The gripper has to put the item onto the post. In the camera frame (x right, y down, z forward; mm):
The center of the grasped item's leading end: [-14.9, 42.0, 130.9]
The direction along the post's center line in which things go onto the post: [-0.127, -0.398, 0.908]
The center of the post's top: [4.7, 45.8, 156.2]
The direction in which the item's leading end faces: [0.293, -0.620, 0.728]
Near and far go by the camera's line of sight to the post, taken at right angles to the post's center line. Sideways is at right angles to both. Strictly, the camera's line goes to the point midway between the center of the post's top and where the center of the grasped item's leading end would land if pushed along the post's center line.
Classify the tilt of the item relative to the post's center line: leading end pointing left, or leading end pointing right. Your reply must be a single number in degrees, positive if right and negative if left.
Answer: 26

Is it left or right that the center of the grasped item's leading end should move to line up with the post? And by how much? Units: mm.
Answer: Right, 20.8 mm

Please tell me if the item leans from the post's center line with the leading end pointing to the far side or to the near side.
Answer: Near side

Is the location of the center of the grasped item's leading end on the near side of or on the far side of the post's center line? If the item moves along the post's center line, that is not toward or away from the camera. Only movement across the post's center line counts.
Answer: Near side
